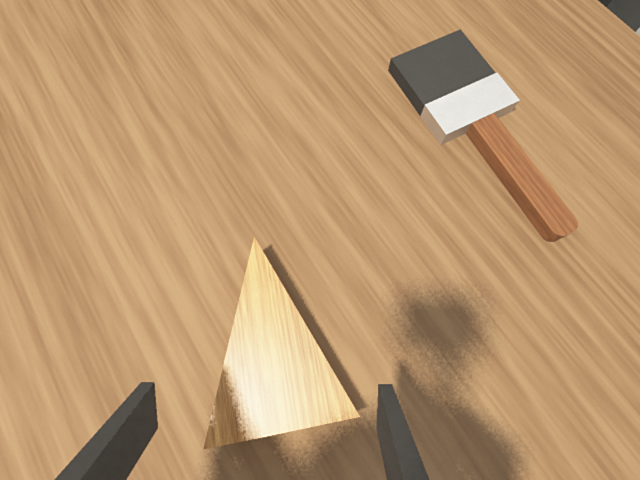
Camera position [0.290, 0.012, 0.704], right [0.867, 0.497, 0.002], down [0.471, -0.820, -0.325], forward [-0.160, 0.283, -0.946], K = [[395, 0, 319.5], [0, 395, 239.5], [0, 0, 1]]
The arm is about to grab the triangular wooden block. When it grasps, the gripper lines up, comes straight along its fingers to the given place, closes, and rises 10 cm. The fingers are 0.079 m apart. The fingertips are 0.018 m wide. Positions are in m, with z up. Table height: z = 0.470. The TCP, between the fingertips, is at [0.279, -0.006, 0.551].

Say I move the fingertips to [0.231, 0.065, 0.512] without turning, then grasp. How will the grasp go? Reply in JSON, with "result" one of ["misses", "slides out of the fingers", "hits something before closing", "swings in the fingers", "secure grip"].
{"result": "misses"}

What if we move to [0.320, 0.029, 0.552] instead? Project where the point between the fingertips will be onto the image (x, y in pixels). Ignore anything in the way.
[413, 376]

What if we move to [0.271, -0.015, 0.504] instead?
[254, 408]

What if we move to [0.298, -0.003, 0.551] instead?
[318, 429]

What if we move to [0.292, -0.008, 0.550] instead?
[296, 431]
